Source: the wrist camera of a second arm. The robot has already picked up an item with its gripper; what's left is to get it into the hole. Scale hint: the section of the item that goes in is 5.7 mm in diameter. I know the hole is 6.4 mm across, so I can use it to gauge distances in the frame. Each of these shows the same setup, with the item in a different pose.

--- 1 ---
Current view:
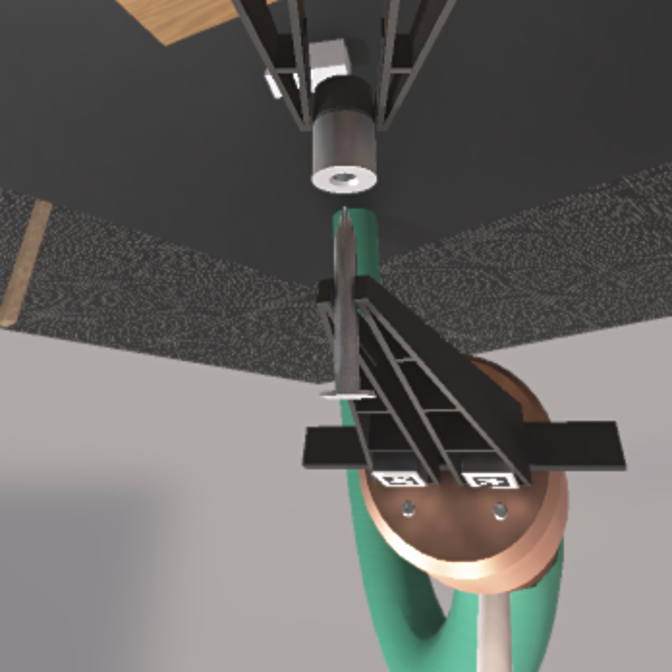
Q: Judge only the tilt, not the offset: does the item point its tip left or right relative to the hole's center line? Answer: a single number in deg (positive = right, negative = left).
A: 0
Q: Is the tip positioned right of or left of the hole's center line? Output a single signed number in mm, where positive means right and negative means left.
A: 0.0
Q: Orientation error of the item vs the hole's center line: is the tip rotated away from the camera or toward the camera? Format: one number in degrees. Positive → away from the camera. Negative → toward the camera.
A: 0
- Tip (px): (344, 207)
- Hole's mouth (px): (344, 180)
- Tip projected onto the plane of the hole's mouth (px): (344, 180)

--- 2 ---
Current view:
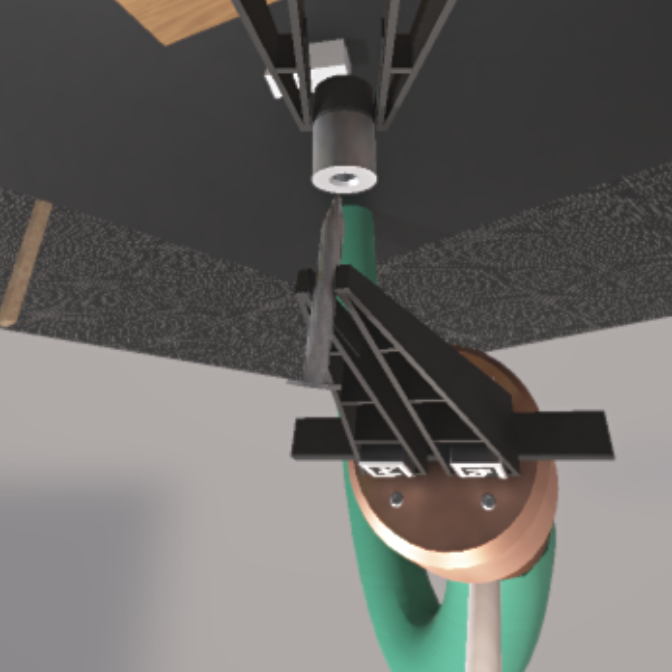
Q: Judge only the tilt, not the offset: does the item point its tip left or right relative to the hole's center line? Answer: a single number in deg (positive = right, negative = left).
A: 7
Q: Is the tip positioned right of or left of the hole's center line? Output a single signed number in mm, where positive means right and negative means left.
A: -1.8
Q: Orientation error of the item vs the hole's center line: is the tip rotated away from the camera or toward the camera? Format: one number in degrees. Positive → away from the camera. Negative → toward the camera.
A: -7
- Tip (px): (337, 193)
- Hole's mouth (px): (344, 180)
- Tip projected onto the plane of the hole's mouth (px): (337, 170)

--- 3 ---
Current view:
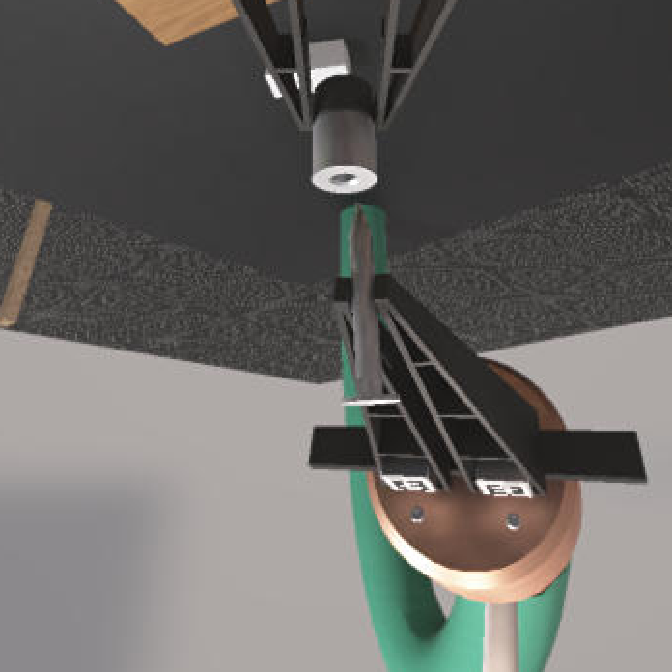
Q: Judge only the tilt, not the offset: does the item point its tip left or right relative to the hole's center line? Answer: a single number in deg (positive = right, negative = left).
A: -2
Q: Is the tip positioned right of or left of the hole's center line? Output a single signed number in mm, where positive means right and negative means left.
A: 3.5
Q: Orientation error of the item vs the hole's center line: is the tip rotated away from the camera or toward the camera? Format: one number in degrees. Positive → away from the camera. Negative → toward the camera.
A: 1
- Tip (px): (358, 203)
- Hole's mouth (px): (344, 180)
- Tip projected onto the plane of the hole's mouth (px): (357, 169)

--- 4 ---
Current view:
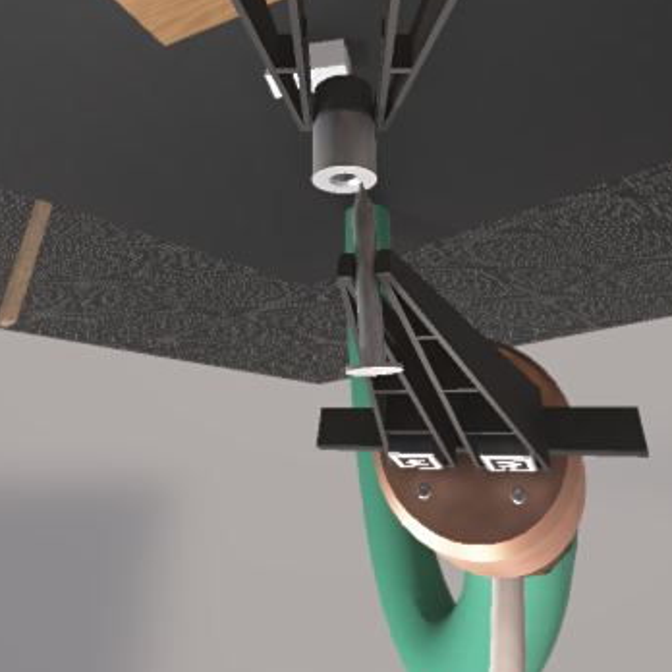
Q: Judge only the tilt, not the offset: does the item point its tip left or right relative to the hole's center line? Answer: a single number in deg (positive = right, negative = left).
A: -2
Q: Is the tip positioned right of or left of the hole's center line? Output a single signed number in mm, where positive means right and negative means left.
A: 4.4
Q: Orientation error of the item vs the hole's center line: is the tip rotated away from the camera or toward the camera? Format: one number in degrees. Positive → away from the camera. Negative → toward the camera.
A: 2
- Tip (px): (361, 183)
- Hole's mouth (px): (344, 180)
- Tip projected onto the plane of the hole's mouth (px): (360, 171)

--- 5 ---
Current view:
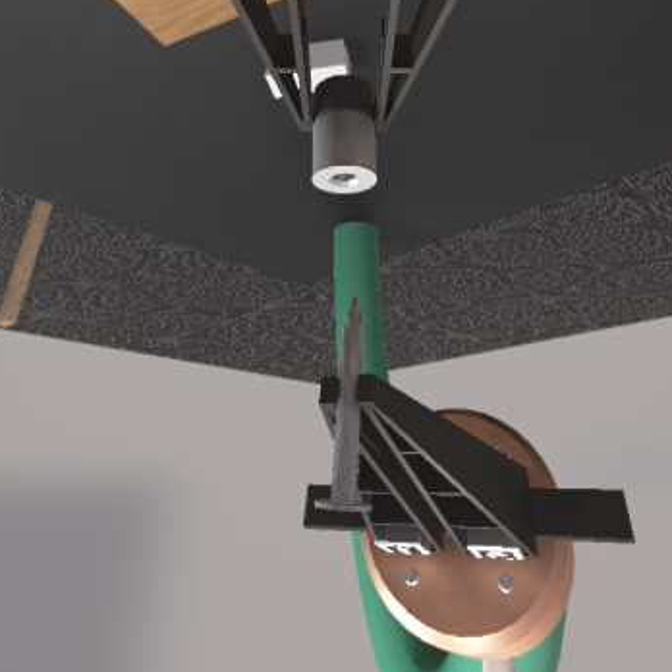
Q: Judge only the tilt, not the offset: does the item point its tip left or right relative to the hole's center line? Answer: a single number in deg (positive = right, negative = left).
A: 4
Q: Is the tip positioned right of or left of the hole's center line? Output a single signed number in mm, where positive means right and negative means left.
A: 2.2
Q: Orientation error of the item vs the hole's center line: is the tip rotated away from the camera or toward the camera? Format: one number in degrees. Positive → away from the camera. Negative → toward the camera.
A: 1
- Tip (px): (355, 297)
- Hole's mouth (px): (344, 180)
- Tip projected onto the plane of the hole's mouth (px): (352, 191)

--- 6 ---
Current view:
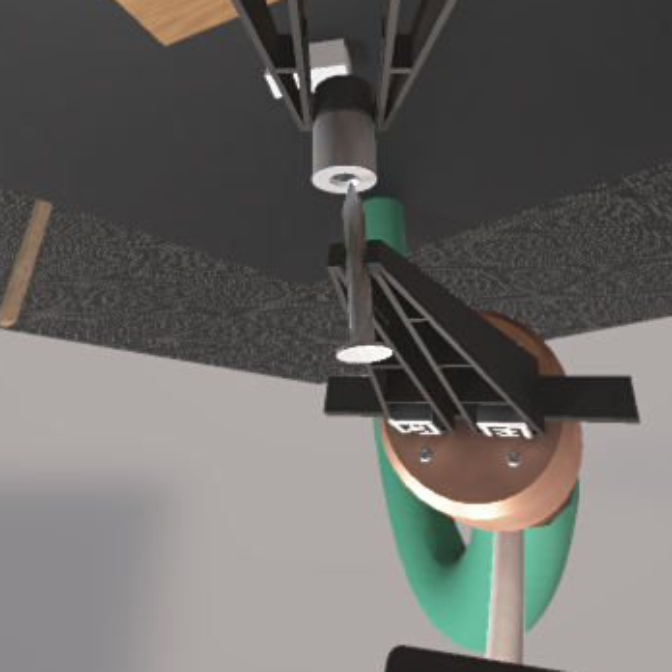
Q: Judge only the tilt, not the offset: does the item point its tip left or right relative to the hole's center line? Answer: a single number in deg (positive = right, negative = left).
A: -3
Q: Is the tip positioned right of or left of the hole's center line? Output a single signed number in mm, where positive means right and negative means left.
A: 1.9
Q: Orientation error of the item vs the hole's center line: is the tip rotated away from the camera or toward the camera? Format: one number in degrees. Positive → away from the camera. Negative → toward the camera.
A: 8
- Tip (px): (351, 182)
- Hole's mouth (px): (344, 180)
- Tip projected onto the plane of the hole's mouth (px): (351, 181)

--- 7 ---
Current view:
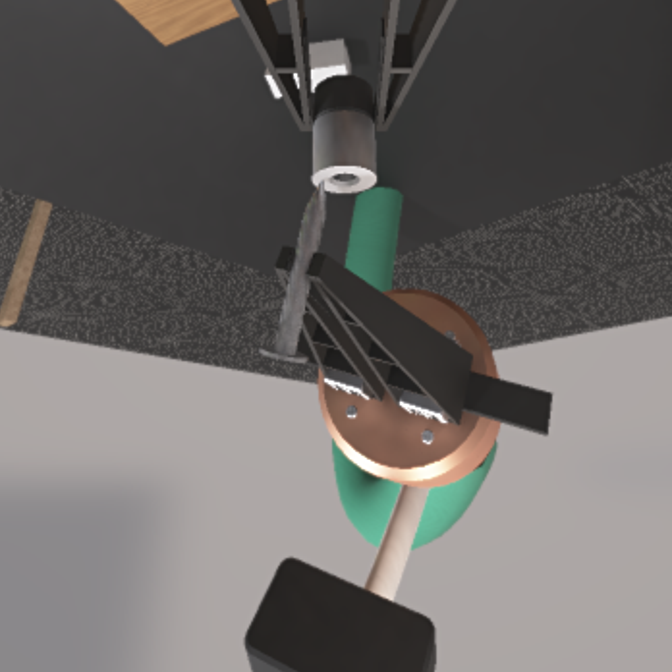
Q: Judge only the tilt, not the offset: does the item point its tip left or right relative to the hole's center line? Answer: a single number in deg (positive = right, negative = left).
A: 12
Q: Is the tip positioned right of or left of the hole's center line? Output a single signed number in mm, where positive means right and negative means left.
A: -6.0
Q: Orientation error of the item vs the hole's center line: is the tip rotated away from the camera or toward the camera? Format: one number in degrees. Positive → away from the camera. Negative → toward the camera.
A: -15
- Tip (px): (322, 180)
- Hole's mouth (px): (344, 180)
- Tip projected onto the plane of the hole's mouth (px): (322, 179)

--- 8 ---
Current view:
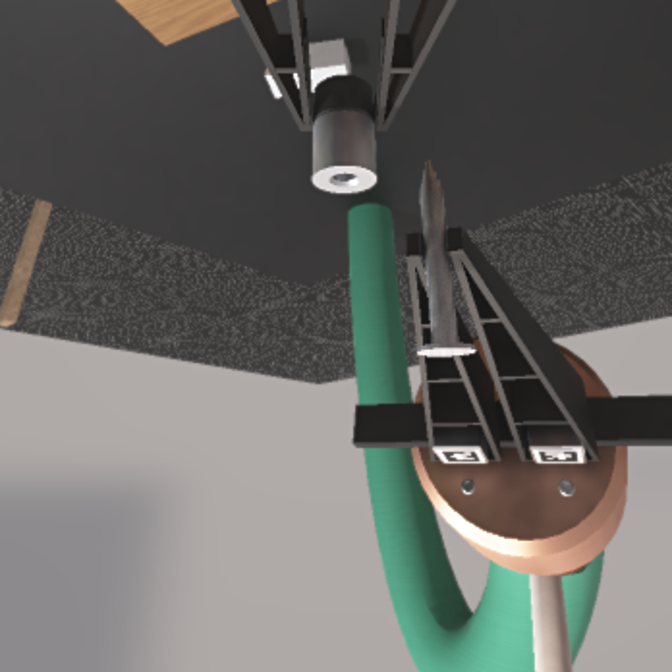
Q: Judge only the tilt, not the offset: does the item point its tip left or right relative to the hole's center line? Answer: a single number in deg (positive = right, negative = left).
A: 0
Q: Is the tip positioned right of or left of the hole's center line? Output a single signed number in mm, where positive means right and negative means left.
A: 22.1
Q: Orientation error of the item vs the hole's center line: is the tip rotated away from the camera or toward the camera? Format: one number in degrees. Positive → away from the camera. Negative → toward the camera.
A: 0
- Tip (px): (428, 160)
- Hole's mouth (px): (344, 180)
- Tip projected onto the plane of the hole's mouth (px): (428, 160)
